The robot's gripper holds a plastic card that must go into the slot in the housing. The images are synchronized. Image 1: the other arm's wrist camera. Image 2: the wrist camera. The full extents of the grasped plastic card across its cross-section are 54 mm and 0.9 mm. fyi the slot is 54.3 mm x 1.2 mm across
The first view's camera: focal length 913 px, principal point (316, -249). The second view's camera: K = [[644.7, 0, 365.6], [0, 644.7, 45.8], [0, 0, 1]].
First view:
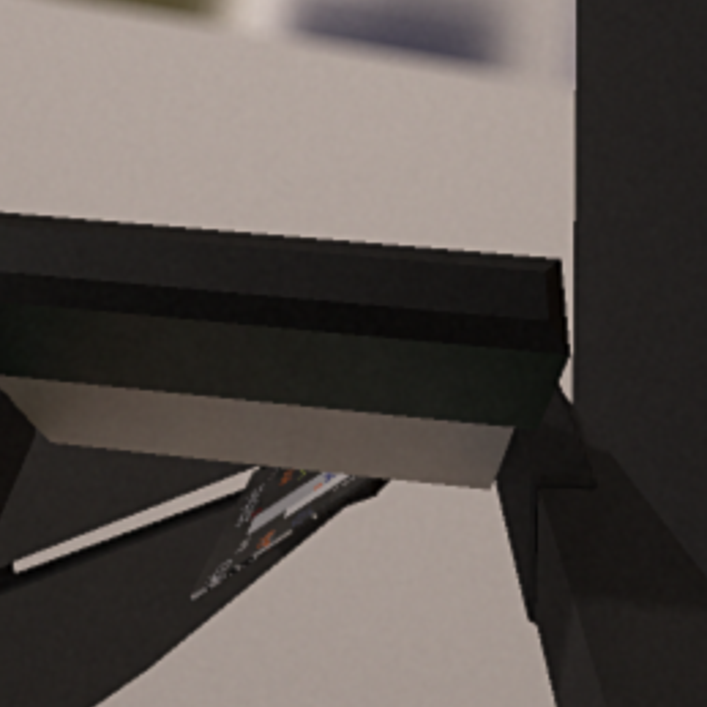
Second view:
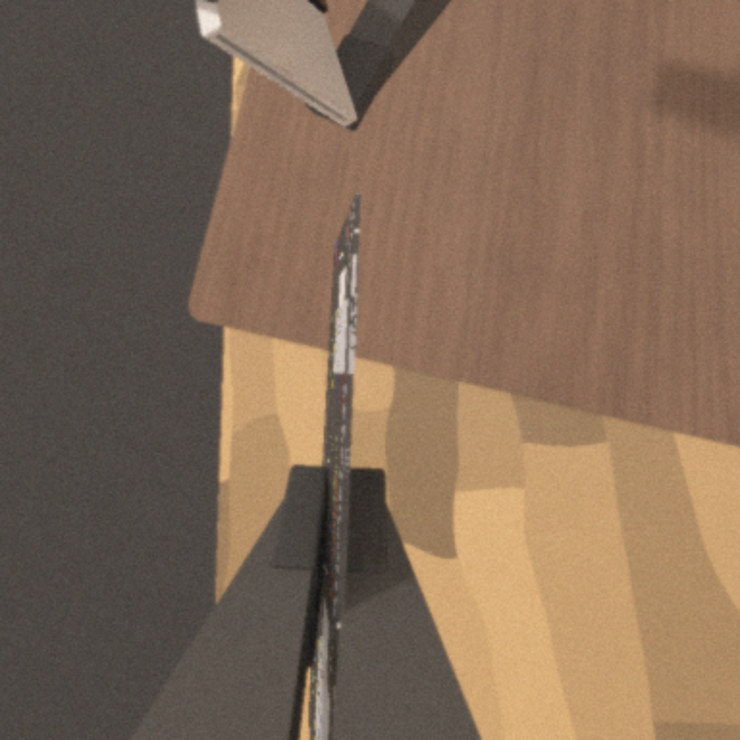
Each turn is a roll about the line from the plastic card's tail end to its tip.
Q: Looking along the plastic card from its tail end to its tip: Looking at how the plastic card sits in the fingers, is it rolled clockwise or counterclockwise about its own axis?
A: clockwise

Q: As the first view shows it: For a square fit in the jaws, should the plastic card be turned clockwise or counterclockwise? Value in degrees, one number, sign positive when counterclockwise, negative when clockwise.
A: -6.9

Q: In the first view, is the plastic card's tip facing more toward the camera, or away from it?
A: toward
